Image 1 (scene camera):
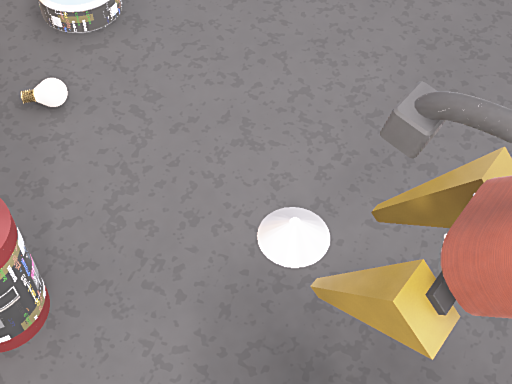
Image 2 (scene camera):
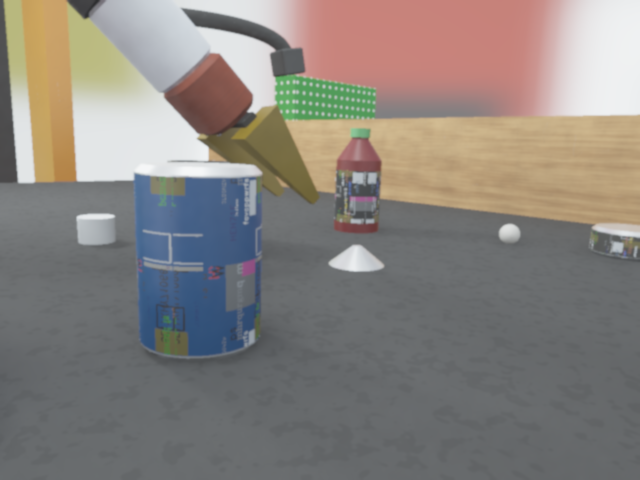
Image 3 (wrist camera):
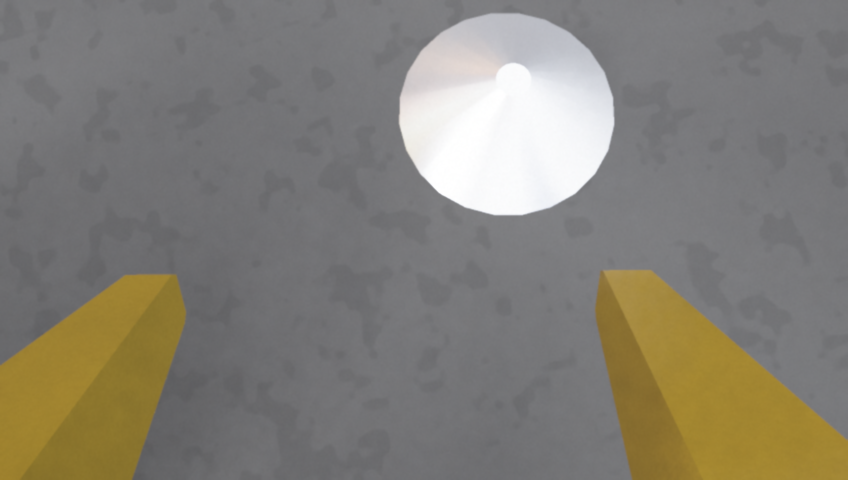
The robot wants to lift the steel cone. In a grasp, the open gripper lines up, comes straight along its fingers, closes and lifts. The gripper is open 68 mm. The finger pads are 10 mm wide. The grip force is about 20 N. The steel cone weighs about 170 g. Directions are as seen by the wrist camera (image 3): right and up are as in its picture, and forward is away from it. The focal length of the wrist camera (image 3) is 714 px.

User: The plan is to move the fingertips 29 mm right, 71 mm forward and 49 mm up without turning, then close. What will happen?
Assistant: It slips out of the fingers as they lift.
